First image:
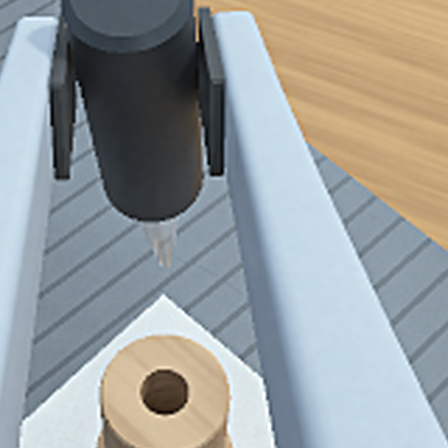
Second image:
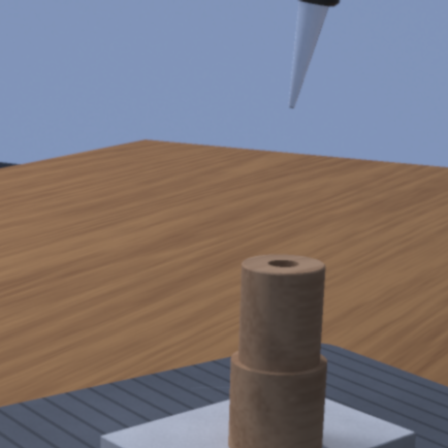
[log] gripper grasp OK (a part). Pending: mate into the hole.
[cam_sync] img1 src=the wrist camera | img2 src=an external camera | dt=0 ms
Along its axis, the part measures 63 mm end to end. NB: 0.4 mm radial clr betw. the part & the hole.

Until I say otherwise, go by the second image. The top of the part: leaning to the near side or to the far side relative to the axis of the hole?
near side

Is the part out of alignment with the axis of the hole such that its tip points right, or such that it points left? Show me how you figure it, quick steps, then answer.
Tip at [291, 107]
20 mm back along its center line: [308, 27]
If it were straight, that would be at [295, 25]
The difference has a component of 13.9 px right
At about 4.07 px/mm, that's 13.9 / 4.07 = 3.4 mm
Its top leans asin(3.4 / 20) = 10° that way, so its tip points left
So: left

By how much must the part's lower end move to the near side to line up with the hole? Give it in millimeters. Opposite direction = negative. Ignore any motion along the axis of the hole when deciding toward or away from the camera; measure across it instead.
0.0
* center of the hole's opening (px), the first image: [164, 392]
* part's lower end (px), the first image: [165, 262]
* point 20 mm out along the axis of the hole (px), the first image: [165, 334]
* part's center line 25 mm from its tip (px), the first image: [154, 182]
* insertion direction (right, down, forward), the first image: [0.02, 0.67, 0.74]
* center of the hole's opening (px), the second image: [283, 263]
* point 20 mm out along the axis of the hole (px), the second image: [287, 188]
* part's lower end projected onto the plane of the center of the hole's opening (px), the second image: [283, 263]
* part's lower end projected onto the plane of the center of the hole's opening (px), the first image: [165, 392]
